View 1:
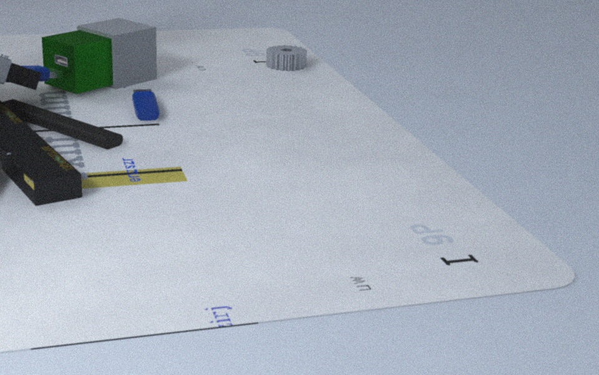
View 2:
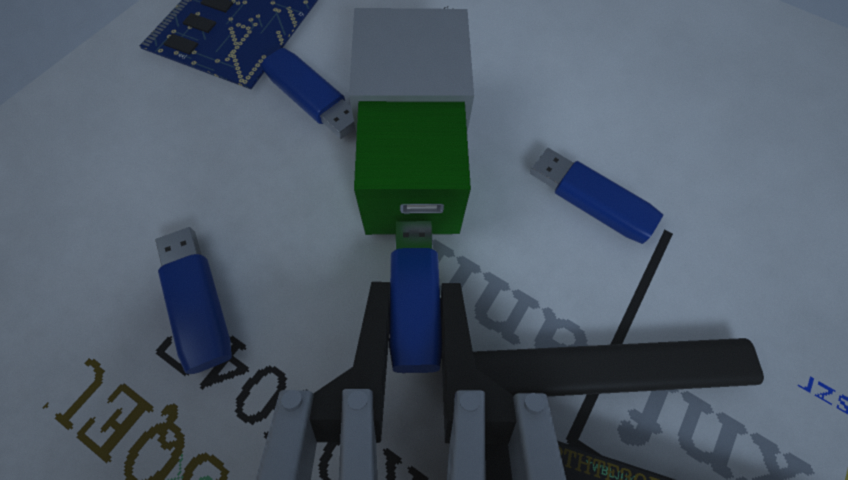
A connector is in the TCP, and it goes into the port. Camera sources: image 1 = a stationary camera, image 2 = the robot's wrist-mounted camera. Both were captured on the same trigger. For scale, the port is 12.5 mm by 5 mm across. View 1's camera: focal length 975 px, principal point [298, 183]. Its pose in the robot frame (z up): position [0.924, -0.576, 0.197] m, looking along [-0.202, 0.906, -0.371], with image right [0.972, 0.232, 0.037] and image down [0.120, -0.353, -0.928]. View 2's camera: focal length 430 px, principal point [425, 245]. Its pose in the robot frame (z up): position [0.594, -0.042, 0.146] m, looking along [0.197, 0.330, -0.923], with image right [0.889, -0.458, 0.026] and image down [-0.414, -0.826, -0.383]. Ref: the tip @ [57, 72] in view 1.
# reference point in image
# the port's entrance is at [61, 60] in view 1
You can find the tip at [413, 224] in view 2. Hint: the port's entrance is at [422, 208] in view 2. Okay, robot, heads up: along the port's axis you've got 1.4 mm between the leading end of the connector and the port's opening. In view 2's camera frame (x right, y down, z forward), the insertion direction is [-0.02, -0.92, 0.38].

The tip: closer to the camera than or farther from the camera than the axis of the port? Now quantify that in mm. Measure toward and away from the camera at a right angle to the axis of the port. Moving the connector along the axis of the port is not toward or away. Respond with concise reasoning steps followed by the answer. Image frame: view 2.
View 2: tip at [413, 224], port at [422, 208]
View 1: tip at [57, 72], port at [61, 60]
Let g be the gap along the axis, d the offset away from view 2's camera, and s the offset to the right in view 2
s ≈ -2.8 mm
In view 2 it looks 5.3 mm out along the axis: 0.89 g + 0.46 d + 0.01 s = 5.3
In view 1 it looks 7.6 mm across the axis (down is positive): 0.95 d + 0.3 s = 7.6
Solving: g = 1.4 mm, d = 8.9 mm
=> 8.9 mm farther
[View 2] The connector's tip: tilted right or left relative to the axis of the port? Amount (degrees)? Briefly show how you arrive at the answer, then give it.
Tip at [413, 224]
30 mm back along its center line: [415, 306]
If it were straight, that would be at [414, 311]
The difference has a component of 0.8 px right
At about 3.26 px/mm, that's 0.8 / 3.26 = 0.2 mm
Its rear end leans asin(0.2 / 30) = 0° that way
=> 0°
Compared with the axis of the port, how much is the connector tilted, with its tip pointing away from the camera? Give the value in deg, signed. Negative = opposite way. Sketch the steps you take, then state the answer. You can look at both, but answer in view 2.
Tip at [413, 224]
30 mm back along its center line: [415, 306]
If it were straight, that would be at [414, 311]
The difference has a component of 4.0 px closer to the camera
At about 0.81 px/mm, that's 4.0 / 0.81 = 4.9 mm
Its rear end leans asin(4.9 / 30) = 9° that way, so its tip points farther from the camera
=> +9
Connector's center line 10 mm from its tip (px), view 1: [45, 73]
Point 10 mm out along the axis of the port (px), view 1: [49, 63]
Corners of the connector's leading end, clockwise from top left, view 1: [52, 67], [63, 71], [63, 78], [51, 74]
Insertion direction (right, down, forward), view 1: [0.64, -0.26, 0.72]
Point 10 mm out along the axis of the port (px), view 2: [422, 237]
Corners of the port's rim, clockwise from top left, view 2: [402, 205], [441, 204], [440, 212], [402, 212]
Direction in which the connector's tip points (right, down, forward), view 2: [-0.03, -0.85, 0.53]
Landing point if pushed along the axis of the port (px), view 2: [413, 220]
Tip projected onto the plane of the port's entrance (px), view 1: [59, 72]
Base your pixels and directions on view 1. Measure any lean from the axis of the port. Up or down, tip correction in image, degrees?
Up 9°
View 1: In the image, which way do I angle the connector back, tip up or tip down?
Tip up
